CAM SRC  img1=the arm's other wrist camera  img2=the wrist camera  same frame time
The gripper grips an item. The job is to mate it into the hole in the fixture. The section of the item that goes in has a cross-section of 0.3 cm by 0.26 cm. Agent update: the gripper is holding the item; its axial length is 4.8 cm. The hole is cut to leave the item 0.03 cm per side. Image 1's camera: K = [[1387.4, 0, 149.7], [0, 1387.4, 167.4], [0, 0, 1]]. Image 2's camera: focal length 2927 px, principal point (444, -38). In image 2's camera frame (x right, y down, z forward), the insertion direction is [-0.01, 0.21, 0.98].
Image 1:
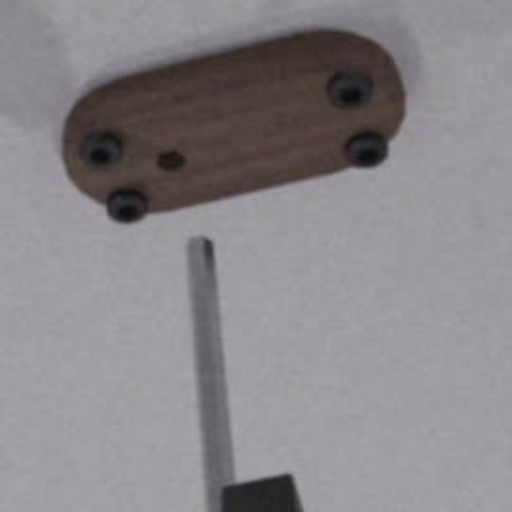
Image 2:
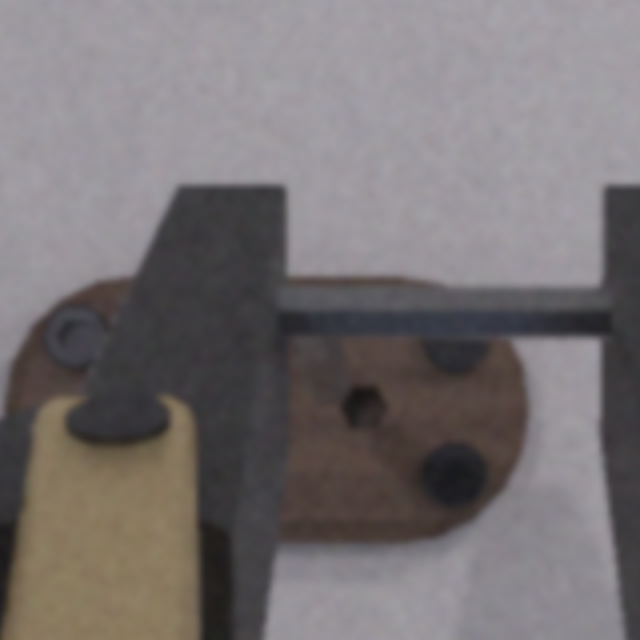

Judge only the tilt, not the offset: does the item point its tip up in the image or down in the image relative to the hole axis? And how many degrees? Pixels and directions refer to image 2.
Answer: down, 1 degree

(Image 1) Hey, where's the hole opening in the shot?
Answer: (171, 161)

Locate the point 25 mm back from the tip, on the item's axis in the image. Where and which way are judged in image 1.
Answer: (217, 453)

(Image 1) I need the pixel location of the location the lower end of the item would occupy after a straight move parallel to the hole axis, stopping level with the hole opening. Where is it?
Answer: (191, 160)

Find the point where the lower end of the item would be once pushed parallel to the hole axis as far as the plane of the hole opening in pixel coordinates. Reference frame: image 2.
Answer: (334, 398)

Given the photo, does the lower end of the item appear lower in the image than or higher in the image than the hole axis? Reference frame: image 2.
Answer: higher

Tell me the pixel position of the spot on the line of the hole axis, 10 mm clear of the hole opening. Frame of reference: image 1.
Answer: (176, 230)

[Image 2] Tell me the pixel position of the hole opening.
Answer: (364, 408)

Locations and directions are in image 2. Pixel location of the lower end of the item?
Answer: (328, 387)

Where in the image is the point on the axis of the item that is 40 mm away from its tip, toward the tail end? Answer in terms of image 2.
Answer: (311, 325)

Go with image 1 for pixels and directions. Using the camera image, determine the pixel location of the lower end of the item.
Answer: (199, 243)

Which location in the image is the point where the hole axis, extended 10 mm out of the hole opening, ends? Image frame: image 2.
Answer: (361, 398)

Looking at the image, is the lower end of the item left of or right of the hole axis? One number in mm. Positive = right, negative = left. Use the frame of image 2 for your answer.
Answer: -2.2

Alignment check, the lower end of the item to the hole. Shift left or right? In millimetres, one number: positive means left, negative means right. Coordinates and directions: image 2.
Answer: -2.2

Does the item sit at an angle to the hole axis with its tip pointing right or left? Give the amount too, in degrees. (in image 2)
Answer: 0 degrees

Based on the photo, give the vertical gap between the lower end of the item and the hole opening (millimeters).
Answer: 11.9 mm
